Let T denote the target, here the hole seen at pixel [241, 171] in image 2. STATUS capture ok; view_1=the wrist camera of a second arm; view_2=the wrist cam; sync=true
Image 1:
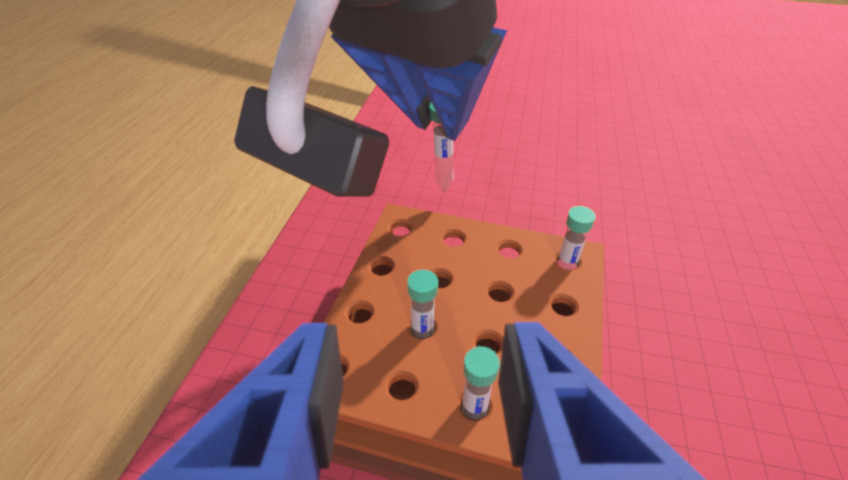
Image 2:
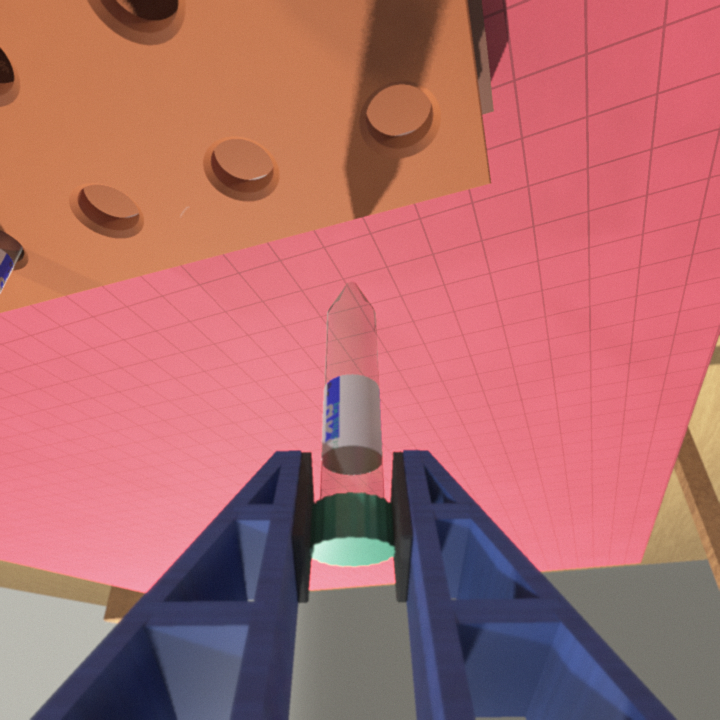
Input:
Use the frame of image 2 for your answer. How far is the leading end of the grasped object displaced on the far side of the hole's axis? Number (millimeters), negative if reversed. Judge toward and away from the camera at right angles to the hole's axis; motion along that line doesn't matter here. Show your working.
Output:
Image 2: leading end at (351, 285), hole at (241, 171)
Image 1: leading end at (444, 190), hole at (453, 237)
Let g be the gap along the axis, d the offset away from image 2's camera, and s the offset to the right in image 2
s ≈ 29.2 mm
In image 2 it looks 20.7 mm out along the axis: 0.61 g + 0.78 d - 0.15 s = 20.7
In image 1 it looks -8.5 mm across the axis (right is positive): 0.61 d - 0.79 s = -8.5
Solving: g = 10.6 mm, d = 23.9 mm
So: 23.9
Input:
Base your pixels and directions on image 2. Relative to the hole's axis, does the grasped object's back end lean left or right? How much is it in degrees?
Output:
Left, 1°
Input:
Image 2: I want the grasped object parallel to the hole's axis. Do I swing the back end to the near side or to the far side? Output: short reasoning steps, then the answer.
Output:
Leading end at (351, 285)
50 mm back along its center line: (352, 452)
If it were straight, that would be at (351, 462)
The difference has a component of 9.7 px to the near side
At about 2.0 px/mm, that's 9.7 / 2.0 = 4.8 mm
Its back end leans asin(4.8 / 50) = 6° that way, so its leading end points to the far side
So: Far side
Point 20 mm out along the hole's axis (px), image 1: (455, 215)
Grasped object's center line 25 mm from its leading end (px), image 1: (443, 163)
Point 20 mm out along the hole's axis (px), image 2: (230, 230)
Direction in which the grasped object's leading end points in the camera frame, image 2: [-0.01, -0.77, 0.63]
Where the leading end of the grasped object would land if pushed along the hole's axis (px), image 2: (351, 257)
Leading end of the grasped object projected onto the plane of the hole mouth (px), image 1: (444, 202)
